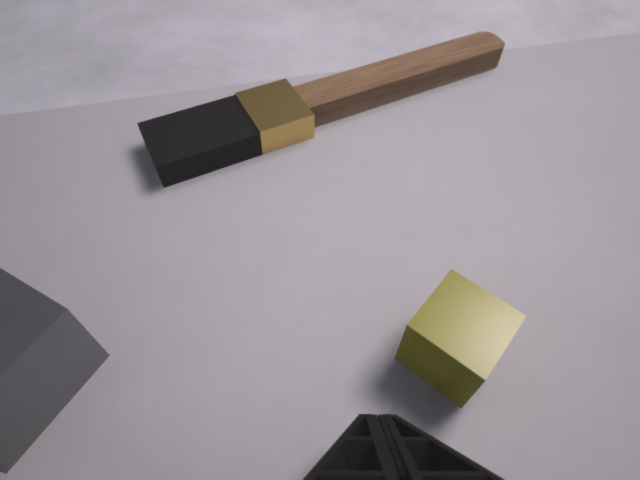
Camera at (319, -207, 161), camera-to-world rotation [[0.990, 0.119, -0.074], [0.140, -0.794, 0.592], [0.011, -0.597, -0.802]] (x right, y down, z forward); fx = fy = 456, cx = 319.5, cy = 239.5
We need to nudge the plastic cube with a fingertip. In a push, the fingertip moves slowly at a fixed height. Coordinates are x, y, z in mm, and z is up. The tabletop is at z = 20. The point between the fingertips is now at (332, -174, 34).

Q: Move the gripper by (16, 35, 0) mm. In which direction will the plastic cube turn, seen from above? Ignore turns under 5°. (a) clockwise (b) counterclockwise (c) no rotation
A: a

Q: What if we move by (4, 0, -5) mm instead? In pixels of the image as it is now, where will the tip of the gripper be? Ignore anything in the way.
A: (389, 442)

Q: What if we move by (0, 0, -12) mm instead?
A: (372, 446)
